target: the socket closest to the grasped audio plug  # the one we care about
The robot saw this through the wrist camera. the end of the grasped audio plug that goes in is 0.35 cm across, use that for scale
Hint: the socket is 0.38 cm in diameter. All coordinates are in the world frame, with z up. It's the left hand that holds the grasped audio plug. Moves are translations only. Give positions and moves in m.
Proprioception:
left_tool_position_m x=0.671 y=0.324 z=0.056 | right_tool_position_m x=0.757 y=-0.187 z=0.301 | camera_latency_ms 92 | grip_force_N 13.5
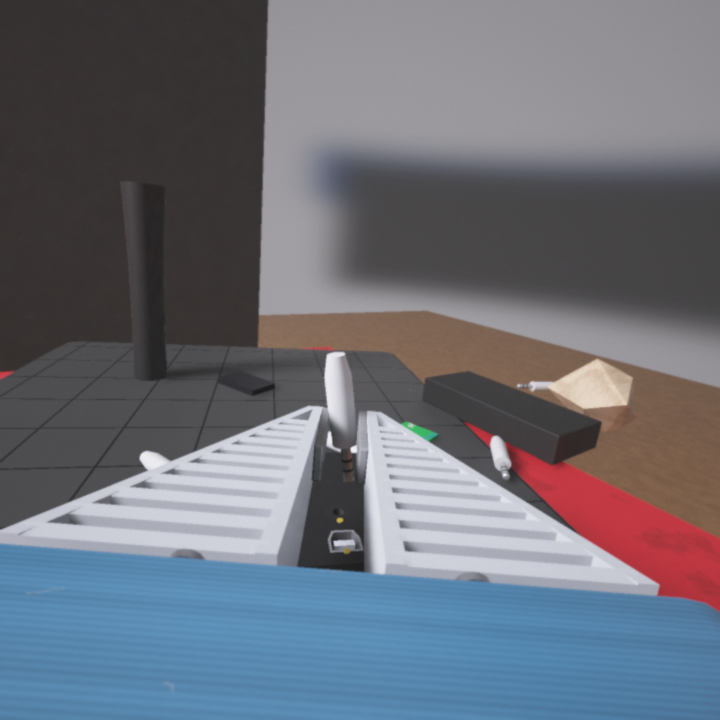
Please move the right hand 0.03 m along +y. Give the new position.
x=0.757 y=-0.157 z=0.301
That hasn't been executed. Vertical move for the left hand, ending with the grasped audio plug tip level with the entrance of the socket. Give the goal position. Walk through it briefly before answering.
Now at x=0.671 y=0.324 z=0.056
Move by x=0.000 y=0.000 z=-0.012
x: 0.671 + 0.000 = 0.671
y: 0.324 + 0.000 = 0.324
z: 0.056 - 0.012 = 0.044
=> x=0.671 y=0.324 z=0.044
